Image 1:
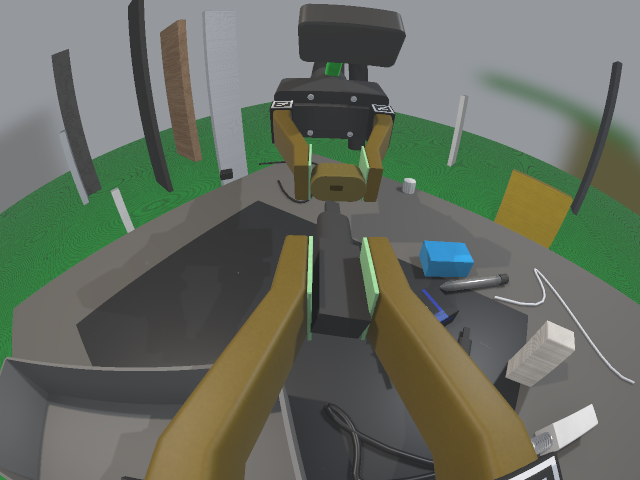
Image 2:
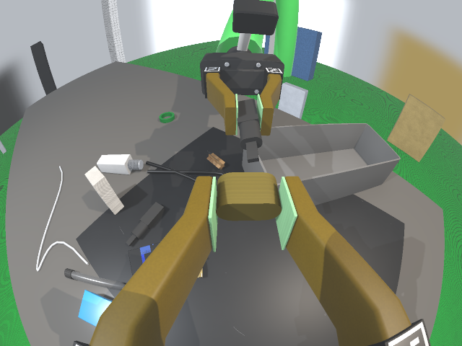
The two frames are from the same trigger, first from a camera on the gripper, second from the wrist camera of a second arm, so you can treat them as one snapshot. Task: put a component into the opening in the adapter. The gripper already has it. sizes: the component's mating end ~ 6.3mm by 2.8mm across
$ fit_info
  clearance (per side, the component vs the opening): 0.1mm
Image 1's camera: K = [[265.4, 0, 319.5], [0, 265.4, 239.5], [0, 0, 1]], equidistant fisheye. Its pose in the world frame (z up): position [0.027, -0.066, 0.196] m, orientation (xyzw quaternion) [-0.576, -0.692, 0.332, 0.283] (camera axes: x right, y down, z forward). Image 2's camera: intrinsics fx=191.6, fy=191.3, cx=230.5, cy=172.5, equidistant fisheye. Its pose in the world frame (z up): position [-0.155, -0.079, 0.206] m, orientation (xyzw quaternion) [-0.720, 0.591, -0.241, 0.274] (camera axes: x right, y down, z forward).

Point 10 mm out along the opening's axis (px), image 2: (248, 166)
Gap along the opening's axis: 15.3 mm
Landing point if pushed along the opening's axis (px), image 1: (330, 188)
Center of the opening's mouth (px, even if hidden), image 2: (249, 181)
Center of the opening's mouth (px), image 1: (336, 188)

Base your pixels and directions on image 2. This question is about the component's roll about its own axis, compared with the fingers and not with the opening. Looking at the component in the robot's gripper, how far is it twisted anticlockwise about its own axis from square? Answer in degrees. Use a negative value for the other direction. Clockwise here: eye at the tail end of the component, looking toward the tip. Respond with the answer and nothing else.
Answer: -14
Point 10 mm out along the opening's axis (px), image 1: (337, 197)

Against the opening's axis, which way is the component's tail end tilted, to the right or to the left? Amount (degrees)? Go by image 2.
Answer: 0 degrees
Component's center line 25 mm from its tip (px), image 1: (334, 236)
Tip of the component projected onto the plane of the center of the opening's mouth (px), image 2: (255, 181)
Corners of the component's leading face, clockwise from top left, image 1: (326, 199), (339, 203), (337, 207), (324, 204)
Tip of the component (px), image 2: (253, 160)
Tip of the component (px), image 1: (331, 203)

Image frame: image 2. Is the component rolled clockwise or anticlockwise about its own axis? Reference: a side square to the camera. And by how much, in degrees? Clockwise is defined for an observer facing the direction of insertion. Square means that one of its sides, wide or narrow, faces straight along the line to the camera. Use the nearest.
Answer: Can't tell exactly from this view: somewhere between 24 degrees clockwise and 5 degrees anticlockwise. I'd look again from closer, or from another side.

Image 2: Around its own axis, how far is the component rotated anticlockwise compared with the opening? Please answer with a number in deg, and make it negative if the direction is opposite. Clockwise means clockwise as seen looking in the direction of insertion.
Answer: -14
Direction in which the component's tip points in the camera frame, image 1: [0.00, -0.62, 0.79]

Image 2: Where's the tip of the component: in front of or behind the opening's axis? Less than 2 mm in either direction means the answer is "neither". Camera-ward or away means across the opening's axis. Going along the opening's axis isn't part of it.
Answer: neither

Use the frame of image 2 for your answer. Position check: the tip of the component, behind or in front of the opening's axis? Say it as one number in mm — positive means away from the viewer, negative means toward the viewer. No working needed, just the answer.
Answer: +0.8

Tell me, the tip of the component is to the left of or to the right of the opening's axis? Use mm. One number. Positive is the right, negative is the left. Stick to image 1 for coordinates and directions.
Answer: -3.0

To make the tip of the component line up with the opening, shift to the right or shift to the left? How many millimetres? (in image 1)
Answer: Right, 3.0 mm
